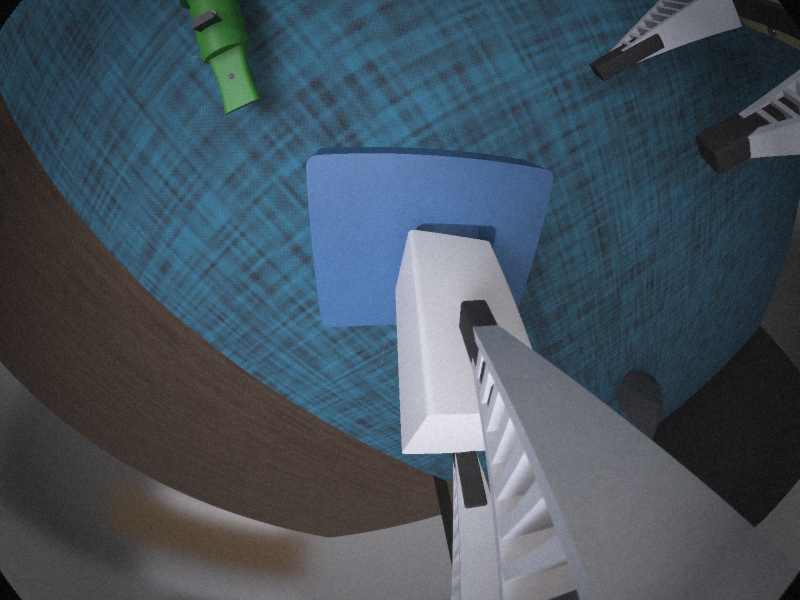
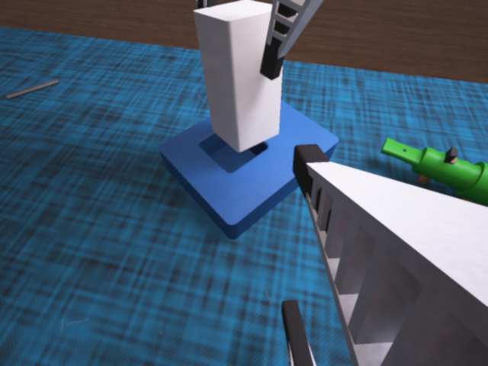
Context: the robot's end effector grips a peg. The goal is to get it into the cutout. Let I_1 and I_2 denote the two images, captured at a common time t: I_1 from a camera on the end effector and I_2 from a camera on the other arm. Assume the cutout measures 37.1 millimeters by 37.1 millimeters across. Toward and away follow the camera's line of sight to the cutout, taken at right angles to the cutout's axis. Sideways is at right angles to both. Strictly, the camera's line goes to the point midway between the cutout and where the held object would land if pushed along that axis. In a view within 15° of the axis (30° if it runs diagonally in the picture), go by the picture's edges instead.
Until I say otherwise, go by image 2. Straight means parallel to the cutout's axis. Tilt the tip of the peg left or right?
Left
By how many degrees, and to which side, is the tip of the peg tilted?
3° to the right
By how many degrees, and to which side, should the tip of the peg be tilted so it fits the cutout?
3° to the left
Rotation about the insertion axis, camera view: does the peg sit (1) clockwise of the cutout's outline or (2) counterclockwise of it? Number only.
1
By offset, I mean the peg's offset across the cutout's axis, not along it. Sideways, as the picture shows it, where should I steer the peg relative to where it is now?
Further left
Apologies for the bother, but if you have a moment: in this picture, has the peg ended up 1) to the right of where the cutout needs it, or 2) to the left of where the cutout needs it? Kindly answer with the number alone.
1
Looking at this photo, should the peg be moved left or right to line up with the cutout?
It should be moved left.
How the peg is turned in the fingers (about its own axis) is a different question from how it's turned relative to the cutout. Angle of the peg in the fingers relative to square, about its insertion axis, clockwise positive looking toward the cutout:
+12°
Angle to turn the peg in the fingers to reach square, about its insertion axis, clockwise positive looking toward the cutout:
-12°
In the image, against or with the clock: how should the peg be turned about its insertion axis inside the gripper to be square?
against the clock
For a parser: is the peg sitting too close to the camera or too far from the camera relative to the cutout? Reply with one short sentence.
It is too far from the camera.
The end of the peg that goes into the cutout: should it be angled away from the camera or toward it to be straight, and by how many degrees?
Away from the camera, 11°
